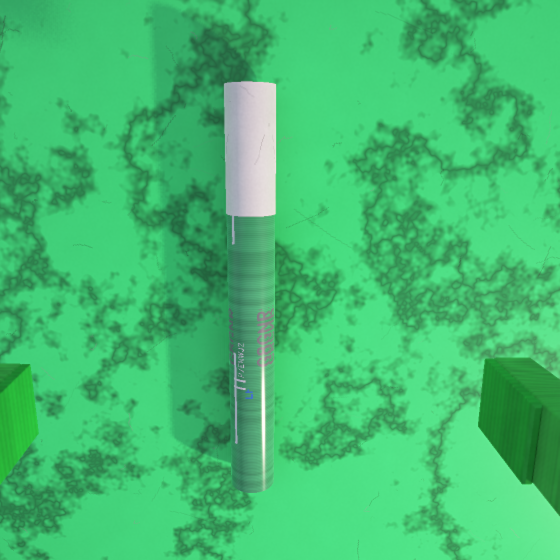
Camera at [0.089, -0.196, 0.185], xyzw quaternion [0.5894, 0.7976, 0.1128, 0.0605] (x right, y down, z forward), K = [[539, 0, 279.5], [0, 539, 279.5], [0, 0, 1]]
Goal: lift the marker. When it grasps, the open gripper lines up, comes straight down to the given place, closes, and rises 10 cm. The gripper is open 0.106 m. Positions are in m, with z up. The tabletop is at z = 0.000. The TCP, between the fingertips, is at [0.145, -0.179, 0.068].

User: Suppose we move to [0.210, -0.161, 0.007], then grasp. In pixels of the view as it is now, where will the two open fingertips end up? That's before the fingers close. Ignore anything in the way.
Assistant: [115, 485] and [395, 480]

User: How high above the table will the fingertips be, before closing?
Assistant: 0.007 m

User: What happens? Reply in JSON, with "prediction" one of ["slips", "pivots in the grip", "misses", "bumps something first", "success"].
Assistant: {"prediction": "success"}

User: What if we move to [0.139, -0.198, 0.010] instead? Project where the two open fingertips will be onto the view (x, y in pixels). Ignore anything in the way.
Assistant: [52, 285] and [369, 283]
